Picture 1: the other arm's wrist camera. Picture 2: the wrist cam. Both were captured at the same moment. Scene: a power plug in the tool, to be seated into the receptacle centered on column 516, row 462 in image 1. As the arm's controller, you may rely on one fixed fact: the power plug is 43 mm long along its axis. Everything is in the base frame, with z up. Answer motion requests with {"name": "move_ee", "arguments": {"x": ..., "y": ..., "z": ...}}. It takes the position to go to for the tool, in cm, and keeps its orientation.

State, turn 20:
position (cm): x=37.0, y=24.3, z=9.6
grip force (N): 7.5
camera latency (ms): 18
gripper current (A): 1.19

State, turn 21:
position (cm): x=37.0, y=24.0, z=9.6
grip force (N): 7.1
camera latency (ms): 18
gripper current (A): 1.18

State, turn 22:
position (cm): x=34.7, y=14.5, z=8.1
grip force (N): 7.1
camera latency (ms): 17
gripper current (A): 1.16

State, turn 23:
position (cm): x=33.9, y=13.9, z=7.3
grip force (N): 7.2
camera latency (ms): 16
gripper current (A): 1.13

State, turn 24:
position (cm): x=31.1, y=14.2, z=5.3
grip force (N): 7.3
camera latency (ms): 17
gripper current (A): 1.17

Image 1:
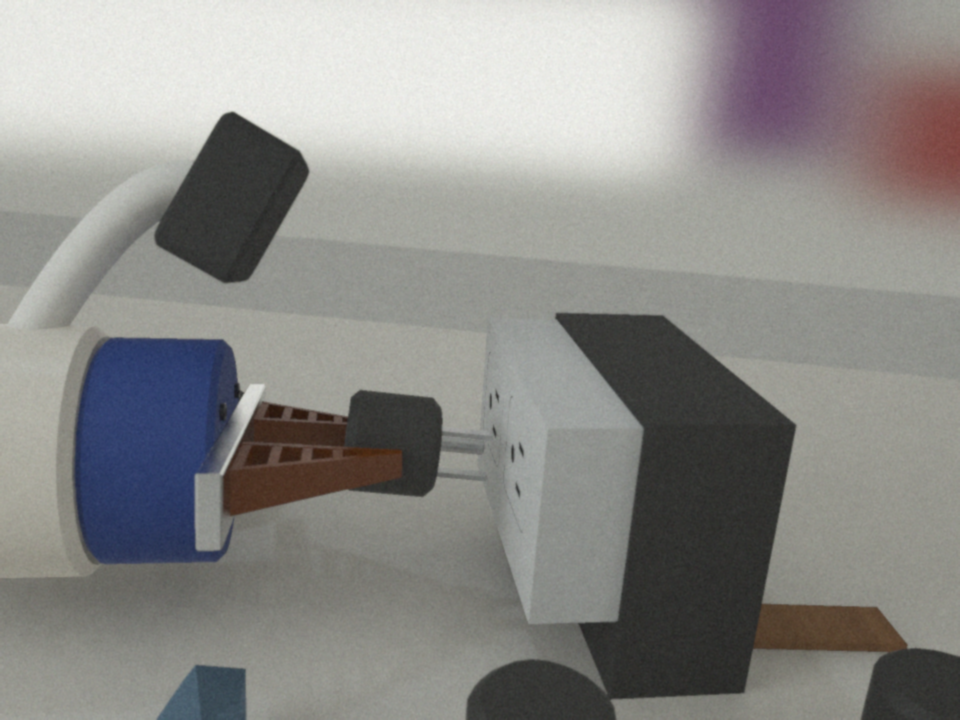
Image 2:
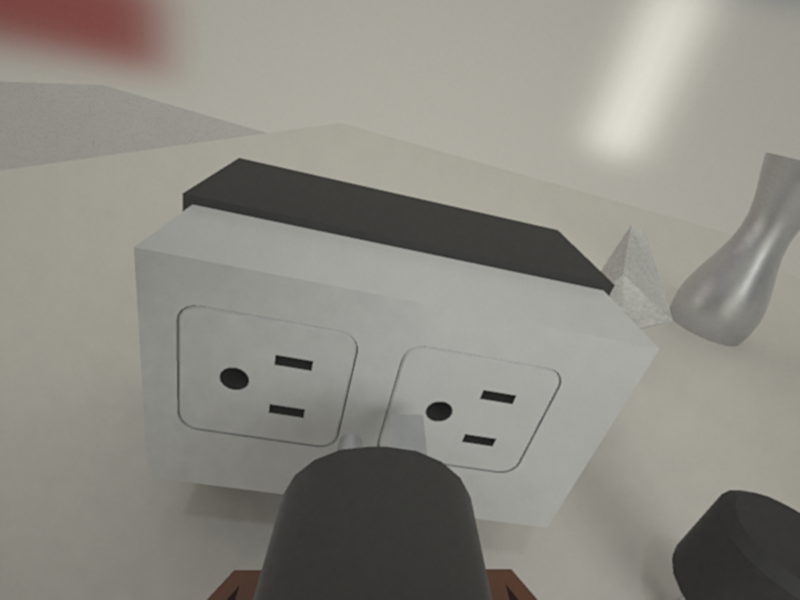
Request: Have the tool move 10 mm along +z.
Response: {"name": "move_ee", "arguments": {"x": 31.1, "y": 14.2, "z": 6.3}}
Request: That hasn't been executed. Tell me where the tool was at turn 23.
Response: x=33.9, y=13.9, z=7.3
